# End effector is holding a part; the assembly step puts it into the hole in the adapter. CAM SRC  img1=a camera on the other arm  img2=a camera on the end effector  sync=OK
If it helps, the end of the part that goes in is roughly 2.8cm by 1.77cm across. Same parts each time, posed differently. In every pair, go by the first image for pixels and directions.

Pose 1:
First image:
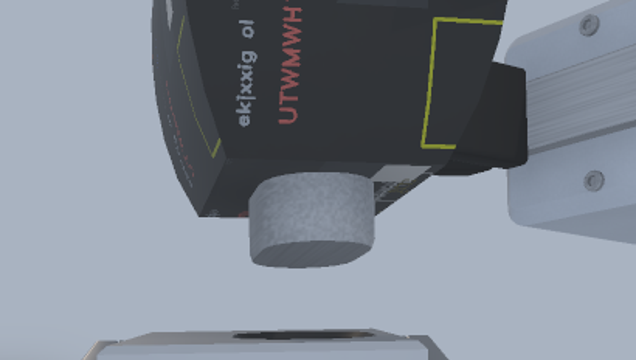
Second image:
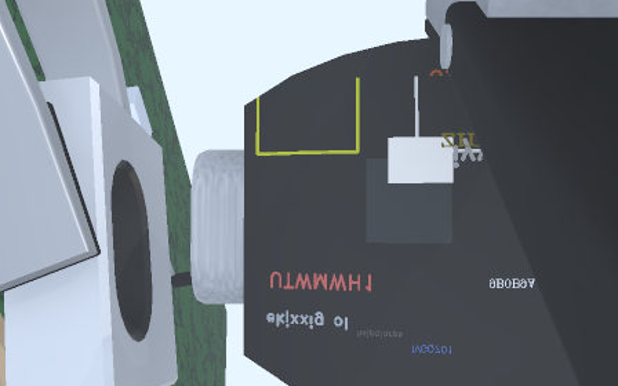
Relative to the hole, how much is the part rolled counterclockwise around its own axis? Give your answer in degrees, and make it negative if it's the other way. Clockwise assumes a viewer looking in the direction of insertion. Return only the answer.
10
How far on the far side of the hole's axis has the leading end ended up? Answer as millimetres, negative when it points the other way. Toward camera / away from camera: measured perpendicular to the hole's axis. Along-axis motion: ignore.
-2.5
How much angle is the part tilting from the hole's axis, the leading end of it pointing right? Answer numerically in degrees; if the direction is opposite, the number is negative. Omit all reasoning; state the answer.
0
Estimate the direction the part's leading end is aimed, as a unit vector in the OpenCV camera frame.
[0.02, 1.00, -0.04]

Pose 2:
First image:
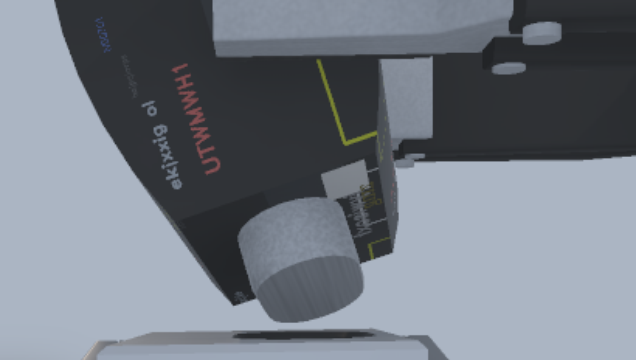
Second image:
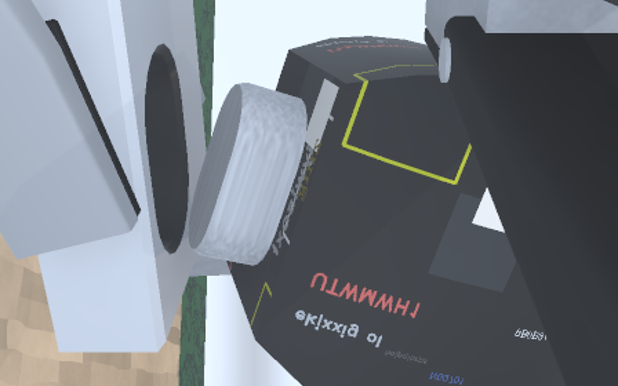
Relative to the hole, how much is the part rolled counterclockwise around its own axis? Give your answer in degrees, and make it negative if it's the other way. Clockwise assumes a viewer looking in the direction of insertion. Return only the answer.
-8
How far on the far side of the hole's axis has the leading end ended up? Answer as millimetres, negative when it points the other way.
1.9
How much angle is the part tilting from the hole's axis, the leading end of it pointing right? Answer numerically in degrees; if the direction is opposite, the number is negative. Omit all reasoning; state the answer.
15
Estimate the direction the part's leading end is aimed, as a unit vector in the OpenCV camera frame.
[0.27, 0.92, -0.30]
